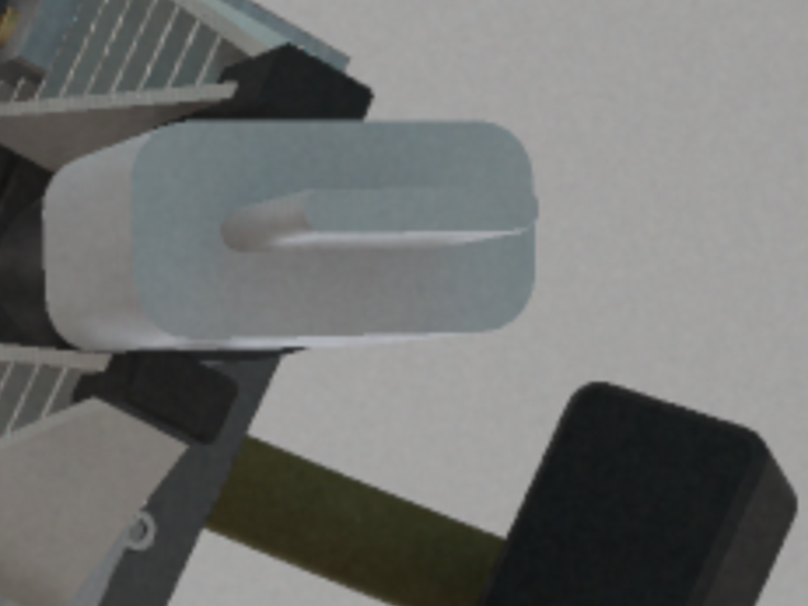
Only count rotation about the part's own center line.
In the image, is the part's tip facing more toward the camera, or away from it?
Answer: toward
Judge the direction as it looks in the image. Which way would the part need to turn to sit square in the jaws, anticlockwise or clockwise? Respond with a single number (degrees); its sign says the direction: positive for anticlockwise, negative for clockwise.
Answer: -28
